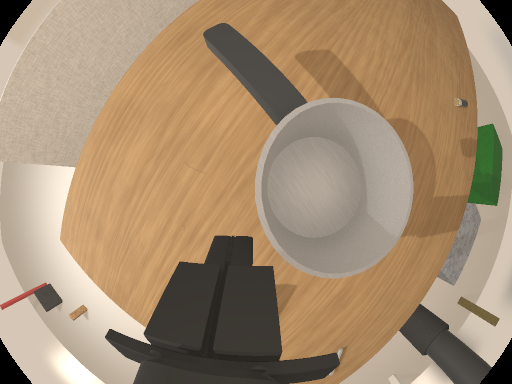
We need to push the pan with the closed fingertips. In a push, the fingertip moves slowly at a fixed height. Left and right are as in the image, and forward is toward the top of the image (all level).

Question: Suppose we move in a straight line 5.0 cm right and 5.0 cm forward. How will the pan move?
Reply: It slides, and turns clockwise by about 15° (seen from above).
